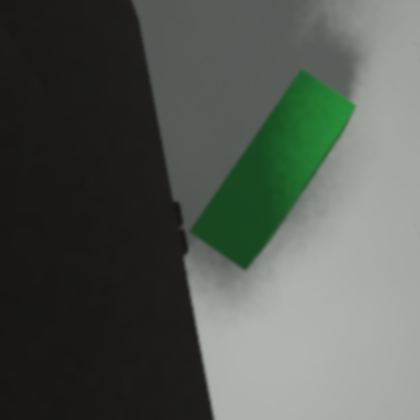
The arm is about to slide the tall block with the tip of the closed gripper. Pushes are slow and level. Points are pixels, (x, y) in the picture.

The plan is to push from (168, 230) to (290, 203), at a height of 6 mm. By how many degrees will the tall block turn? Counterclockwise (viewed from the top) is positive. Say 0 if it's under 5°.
29

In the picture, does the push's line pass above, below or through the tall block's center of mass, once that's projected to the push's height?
Below it

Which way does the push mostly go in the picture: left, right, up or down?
right
